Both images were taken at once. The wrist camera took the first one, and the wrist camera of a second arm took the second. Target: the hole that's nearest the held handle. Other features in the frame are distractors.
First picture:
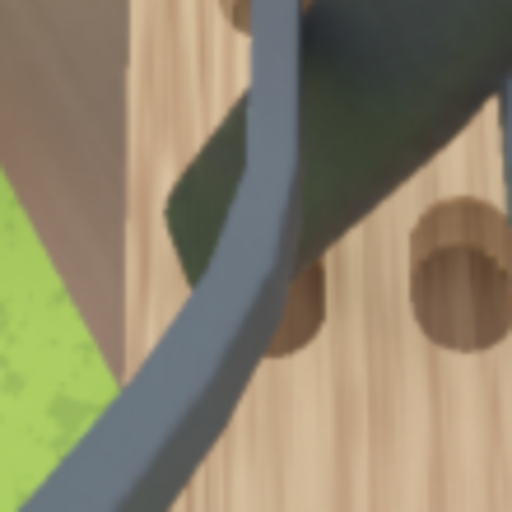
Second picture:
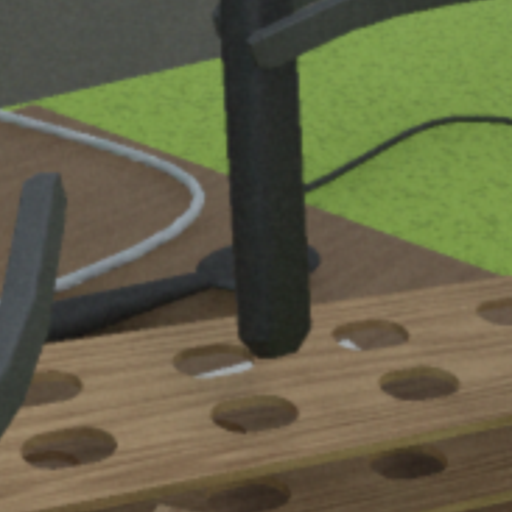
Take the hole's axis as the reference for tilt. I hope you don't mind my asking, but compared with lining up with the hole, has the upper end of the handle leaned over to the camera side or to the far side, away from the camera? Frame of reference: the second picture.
Far side
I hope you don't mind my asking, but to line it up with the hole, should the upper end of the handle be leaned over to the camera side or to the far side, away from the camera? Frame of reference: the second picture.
Camera side
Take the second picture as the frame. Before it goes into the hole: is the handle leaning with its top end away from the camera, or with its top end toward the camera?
away
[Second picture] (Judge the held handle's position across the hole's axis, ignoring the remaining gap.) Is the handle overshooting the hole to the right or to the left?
right
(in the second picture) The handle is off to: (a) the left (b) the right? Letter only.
b
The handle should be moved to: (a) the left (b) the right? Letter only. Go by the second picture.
a
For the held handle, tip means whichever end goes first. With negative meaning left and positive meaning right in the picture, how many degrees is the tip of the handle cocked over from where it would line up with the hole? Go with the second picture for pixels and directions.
8°
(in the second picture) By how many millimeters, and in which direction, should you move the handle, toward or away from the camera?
3.8 mm away from the camera
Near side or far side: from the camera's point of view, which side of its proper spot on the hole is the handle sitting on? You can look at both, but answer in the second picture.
Near side
